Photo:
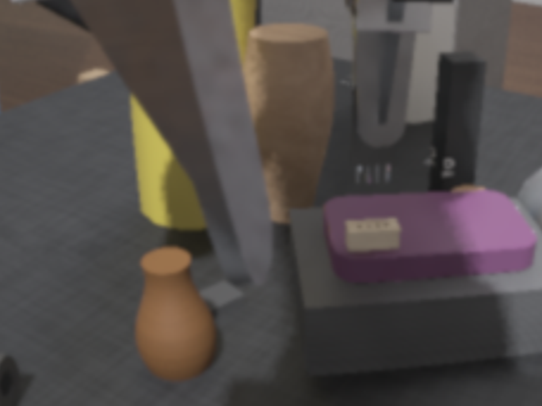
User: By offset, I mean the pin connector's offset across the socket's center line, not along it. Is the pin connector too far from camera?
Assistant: No
